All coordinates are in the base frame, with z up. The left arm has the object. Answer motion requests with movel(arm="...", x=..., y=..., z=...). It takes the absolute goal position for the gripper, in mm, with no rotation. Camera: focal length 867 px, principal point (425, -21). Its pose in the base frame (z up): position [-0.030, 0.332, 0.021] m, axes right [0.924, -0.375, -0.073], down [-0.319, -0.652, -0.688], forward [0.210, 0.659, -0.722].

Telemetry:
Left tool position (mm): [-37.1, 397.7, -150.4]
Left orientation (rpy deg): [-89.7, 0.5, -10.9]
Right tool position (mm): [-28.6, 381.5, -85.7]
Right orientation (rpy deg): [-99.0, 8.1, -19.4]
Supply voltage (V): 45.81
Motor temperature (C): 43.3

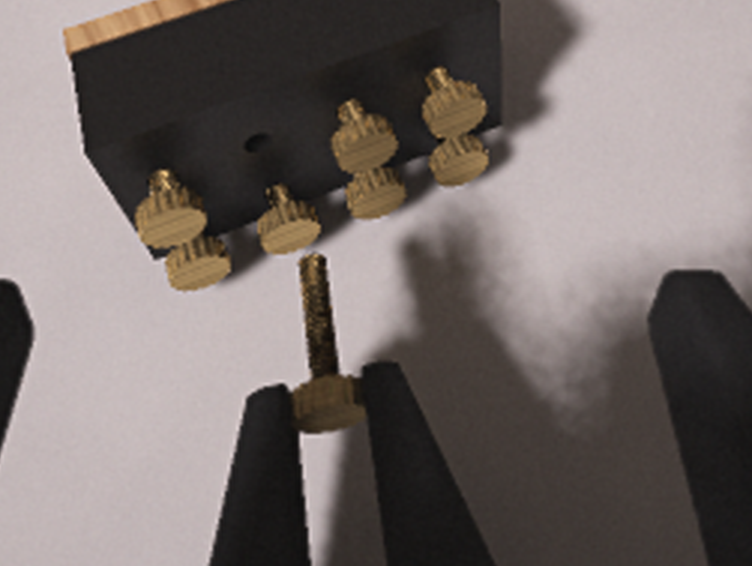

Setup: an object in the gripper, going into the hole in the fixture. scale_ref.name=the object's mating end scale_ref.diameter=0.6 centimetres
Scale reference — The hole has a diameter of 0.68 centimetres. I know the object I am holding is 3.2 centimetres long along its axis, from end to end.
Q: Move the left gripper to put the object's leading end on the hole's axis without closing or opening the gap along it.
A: movel(arm="left", x=-40.2, y=397.7, z=-148.8)
